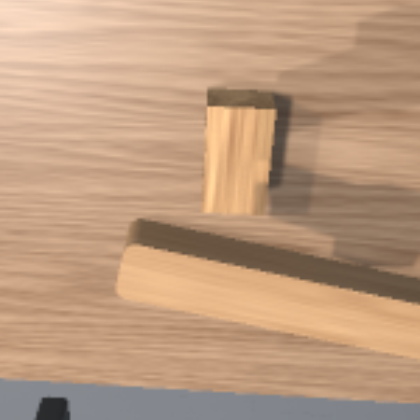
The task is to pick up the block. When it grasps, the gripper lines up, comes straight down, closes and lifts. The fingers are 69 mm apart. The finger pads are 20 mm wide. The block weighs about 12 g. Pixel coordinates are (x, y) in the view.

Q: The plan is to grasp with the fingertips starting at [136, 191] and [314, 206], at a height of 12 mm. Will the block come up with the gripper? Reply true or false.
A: true
